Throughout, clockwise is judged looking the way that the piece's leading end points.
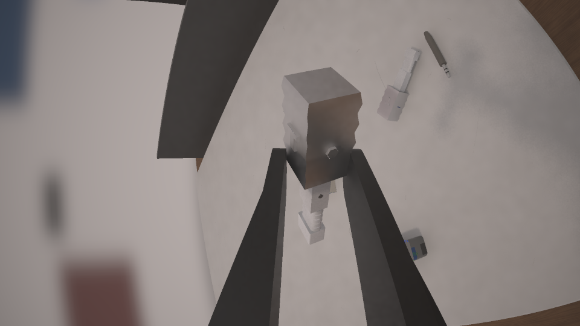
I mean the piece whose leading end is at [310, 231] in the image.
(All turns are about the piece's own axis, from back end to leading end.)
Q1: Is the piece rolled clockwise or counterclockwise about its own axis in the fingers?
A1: counterclockwise
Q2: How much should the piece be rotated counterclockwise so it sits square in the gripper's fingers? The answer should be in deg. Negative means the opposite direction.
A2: -24
